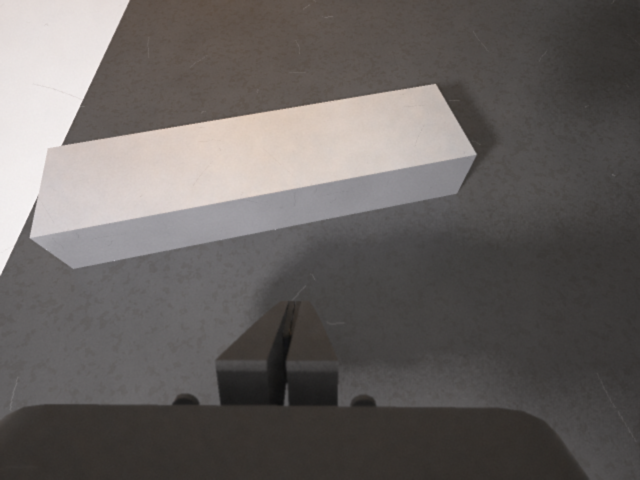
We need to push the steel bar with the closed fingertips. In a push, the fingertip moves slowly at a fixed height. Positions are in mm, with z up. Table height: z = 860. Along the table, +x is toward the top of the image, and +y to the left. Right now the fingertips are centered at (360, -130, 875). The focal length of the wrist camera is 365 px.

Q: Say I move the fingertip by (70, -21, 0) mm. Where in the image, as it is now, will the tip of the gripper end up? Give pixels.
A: (351, 157)

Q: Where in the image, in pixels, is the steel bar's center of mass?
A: (263, 172)

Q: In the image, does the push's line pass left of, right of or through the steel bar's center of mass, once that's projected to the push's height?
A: Right of it

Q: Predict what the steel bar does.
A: It slides, and turns counterclockwise by about 15° (seen from above).
